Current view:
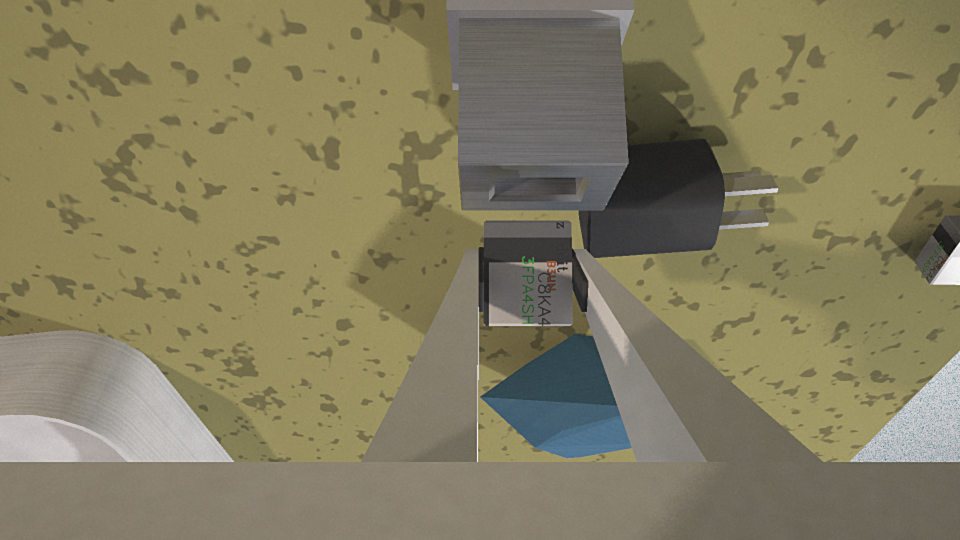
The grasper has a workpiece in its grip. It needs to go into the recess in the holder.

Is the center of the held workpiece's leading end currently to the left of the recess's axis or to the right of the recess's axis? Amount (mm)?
2.8 mm left
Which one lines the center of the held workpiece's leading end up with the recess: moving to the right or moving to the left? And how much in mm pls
2.8 mm right
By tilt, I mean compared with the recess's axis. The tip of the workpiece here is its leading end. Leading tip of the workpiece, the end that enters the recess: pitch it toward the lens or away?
Away
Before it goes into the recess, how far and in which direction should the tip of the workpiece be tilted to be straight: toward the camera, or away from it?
9.7° away from the camera
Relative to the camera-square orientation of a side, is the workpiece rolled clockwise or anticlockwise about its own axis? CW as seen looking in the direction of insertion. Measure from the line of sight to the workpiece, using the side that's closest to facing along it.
Clockwise
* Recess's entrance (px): (537, 190)
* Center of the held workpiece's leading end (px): (525, 224)
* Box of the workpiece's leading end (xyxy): [485, 220, 568, 228]
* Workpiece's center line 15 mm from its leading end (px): (526, 291)
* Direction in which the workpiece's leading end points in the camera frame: [0.00, -1.00, 0.09]
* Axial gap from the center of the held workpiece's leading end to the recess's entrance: 8.8 mm
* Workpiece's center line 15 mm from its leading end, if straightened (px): (527, 289)
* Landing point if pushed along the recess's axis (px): (525, 187)
